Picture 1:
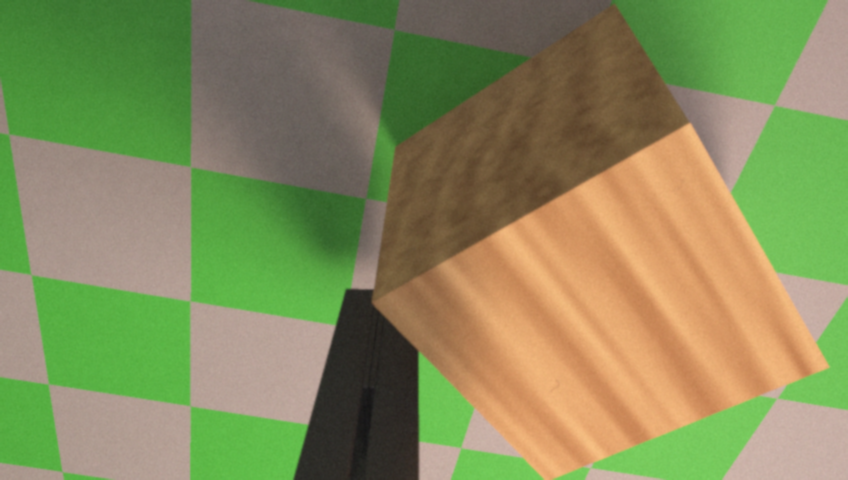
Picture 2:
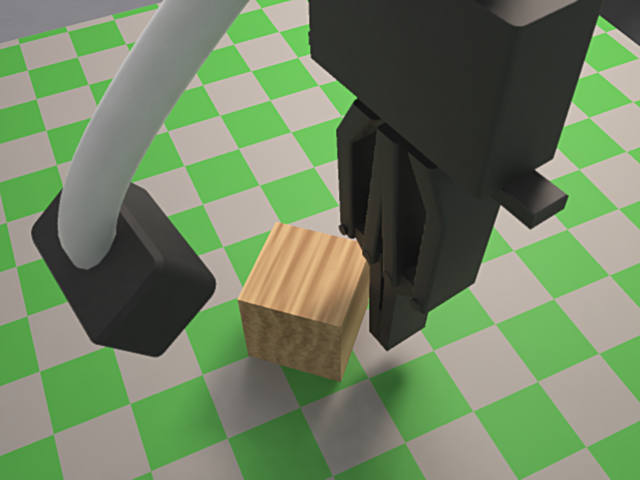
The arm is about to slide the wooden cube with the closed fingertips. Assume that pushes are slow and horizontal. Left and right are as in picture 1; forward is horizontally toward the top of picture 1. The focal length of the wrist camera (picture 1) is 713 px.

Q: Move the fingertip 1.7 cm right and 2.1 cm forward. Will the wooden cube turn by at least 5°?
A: Yes.

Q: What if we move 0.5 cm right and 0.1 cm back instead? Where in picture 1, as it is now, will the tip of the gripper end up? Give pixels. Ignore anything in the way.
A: [410, 340]

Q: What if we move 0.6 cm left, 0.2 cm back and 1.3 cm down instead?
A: [360, 296]

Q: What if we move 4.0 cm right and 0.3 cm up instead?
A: [607, 350]

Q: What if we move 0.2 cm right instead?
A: [395, 335]
